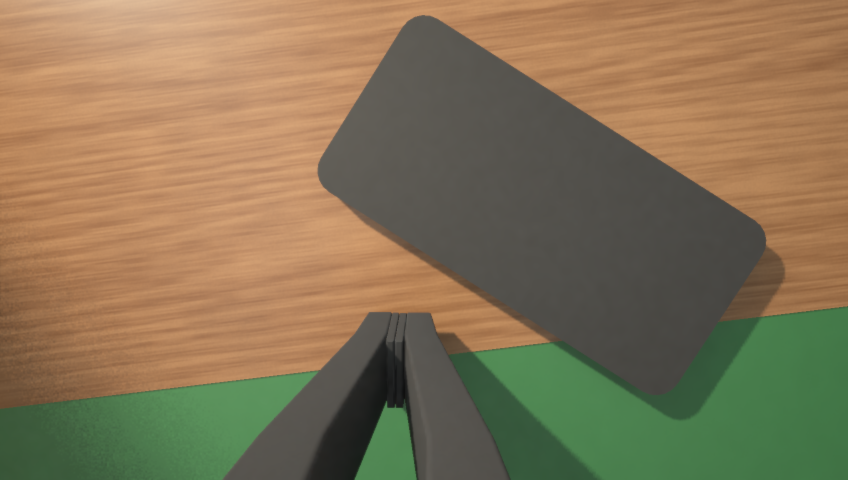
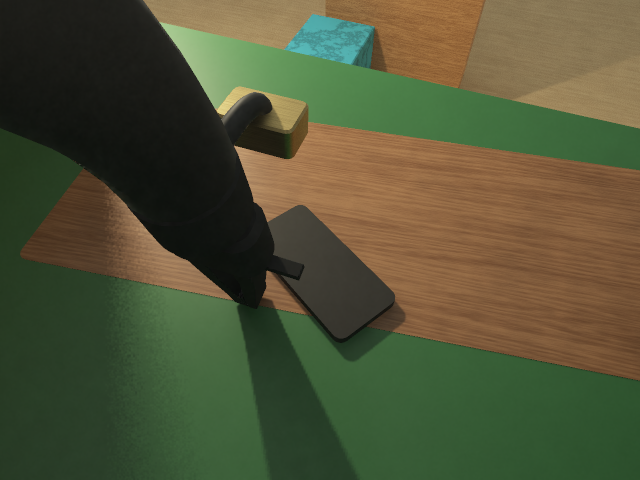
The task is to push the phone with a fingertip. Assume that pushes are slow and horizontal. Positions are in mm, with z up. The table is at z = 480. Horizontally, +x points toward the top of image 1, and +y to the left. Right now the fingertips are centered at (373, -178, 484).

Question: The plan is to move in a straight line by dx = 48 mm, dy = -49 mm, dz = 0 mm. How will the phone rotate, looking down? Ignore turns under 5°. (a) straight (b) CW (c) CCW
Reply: a
